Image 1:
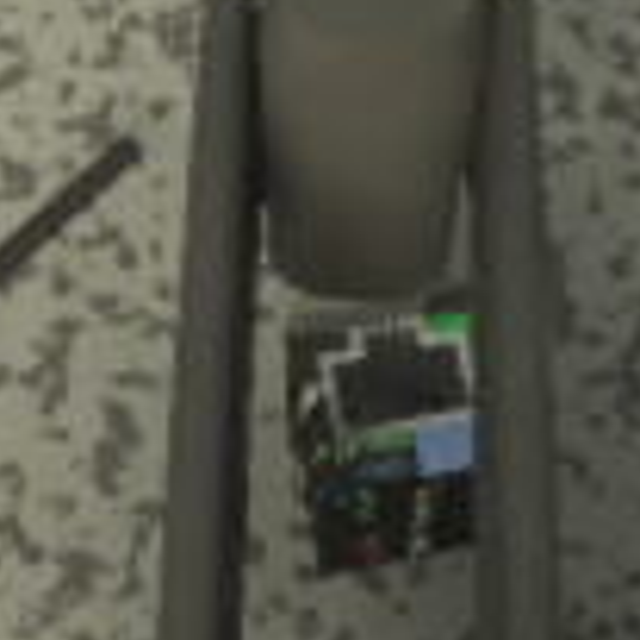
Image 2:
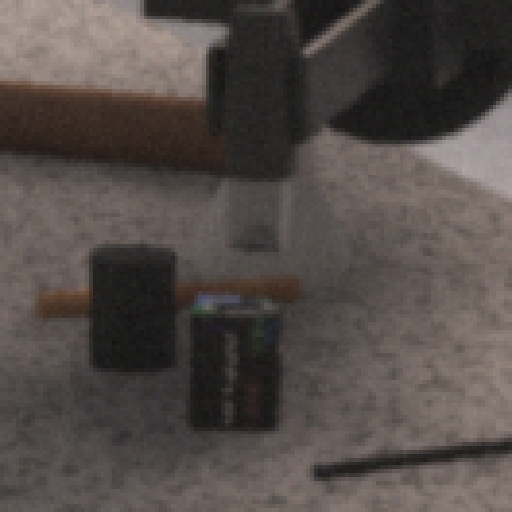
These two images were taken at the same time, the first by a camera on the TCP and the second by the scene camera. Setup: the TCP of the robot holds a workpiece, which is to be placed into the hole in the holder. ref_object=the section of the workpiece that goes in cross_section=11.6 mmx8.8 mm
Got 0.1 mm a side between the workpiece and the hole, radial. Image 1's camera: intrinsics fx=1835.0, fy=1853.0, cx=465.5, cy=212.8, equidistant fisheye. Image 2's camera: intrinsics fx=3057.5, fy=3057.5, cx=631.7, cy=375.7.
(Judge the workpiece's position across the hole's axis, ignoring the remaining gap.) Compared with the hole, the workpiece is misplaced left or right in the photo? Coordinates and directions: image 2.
Right
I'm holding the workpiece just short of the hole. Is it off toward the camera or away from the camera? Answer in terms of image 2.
It's off toward the camera.
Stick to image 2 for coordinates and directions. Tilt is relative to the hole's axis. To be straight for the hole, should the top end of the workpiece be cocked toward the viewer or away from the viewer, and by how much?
Toward the viewer, 2°
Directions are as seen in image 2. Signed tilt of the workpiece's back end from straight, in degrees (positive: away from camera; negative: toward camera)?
+2°
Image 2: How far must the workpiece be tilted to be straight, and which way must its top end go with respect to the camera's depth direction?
2 degrees, top end toward the camera
